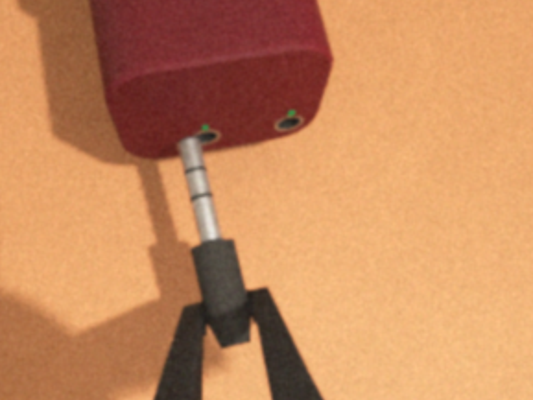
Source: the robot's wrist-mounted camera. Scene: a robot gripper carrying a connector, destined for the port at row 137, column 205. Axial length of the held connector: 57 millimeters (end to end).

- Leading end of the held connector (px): [187, 139]
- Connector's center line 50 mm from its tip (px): [229, 317]
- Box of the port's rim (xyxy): [193, 131, 217, 143]
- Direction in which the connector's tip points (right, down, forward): [-0.23, -0.96, 0.14]
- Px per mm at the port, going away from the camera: 1.6
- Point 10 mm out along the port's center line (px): [212, 169]
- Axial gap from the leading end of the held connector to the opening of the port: 3 mm
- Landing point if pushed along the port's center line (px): [185, 128]
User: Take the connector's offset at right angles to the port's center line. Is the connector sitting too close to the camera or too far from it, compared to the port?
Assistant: Too close
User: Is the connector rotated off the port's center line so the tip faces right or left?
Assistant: Left
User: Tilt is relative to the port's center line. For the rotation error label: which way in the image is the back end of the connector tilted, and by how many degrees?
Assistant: Right, 2°
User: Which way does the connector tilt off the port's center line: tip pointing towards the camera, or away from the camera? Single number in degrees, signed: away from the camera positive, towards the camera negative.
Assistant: -6
